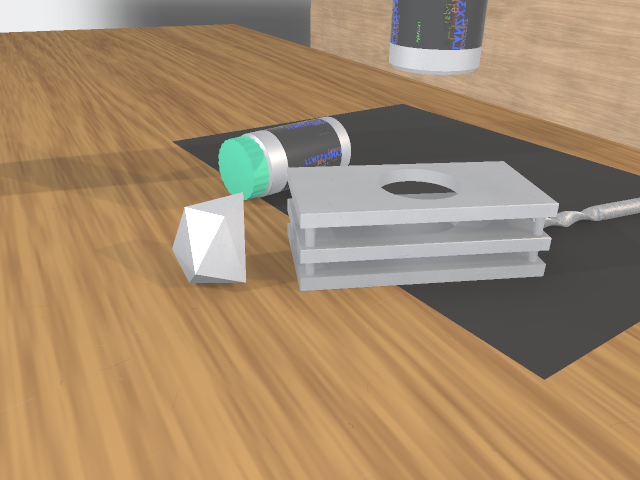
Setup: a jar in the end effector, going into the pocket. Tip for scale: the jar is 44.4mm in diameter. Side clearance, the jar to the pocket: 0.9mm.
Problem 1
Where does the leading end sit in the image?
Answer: (433, 67)

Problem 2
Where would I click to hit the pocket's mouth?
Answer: (419, 183)

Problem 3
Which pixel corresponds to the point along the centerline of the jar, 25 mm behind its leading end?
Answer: (438, 13)

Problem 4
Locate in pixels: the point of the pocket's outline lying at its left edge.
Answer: (377, 179)

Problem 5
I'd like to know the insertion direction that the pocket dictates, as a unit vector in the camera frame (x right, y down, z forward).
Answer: [-0.02, 0.89, 0.45]

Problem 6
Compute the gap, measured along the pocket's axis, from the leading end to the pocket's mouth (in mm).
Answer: 62 mm

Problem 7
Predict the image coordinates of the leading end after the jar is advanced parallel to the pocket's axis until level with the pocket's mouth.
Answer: (421, 183)
